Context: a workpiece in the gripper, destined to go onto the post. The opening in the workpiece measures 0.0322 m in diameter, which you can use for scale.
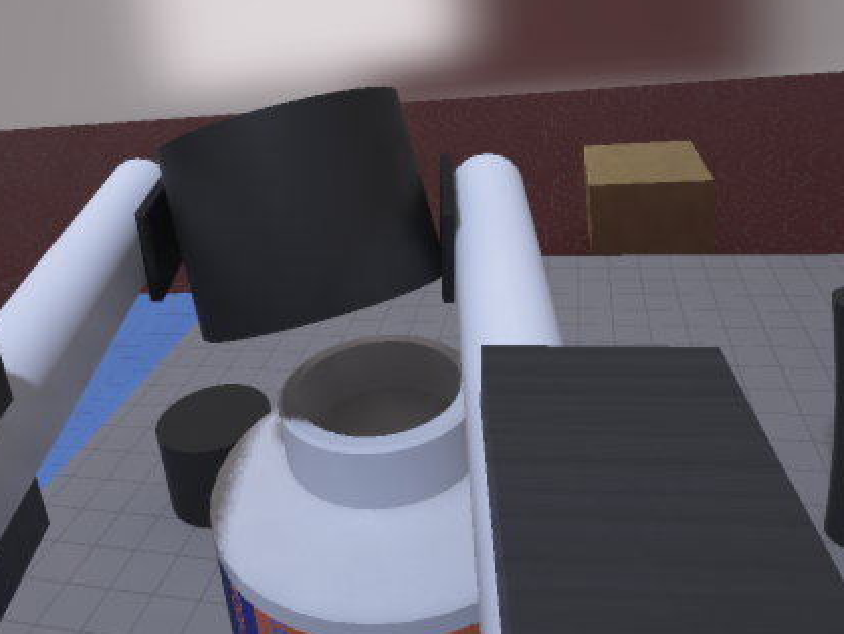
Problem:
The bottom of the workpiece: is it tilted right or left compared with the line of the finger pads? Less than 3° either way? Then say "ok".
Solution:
Right
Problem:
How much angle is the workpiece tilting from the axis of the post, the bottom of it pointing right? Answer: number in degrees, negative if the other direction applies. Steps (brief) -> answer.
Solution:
Bottom at [327, 303]
20 mm back along its center line: [292, 173]
If it were straight, that would be at [308, 175]
The difference has a component of 17.4 px left
At about 6.87 px/mm, that's 17.4 / 6.87 = 2.5 mm
Its top leans asin(2.5 / 20) = 7° that way, so its bottom points right
So: +7
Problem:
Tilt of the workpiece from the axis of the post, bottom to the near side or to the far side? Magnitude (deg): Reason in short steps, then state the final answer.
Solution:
If it were straight, the workpiece would be seen about 64° from end-on
It's seen about 84° from end-on
Its top leans 84 - 64 = 20° to the far side, so its bottom points to the near side
So: Near side, 20°
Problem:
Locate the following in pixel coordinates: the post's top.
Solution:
[378, 384]
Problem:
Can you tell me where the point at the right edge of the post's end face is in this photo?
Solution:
[473, 369]
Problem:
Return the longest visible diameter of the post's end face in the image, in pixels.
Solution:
196 px
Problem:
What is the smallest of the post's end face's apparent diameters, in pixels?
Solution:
110 px
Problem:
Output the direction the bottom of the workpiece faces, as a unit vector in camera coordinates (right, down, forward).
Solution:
[0.27, 0.96, -0.08]
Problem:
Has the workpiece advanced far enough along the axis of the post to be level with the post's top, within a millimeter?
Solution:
No
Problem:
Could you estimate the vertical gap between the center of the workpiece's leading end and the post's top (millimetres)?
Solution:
15.3 mm
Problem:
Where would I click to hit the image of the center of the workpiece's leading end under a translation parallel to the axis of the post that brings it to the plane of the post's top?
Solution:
[340, 394]
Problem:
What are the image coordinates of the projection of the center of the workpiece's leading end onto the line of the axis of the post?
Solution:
[366, 294]
